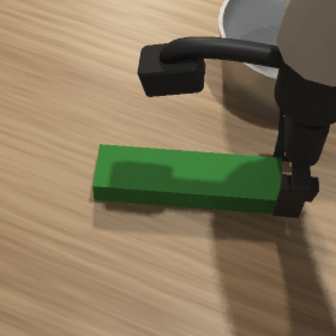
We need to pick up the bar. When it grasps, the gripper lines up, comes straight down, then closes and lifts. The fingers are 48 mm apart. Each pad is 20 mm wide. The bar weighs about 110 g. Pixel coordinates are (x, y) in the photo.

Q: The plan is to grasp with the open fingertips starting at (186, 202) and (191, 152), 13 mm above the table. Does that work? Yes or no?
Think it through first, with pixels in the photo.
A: Way in: clear.
The fingers overlap it by 7 mm from their tips.
Width at the pads: 40 mm
Once gripped, the pads press on it head-on.
Weight: about 110 g
Center of mass: (188, 178), 1 mm horizontally from the middle of where it's gripped
The pads can hold that.
Answer: Yes
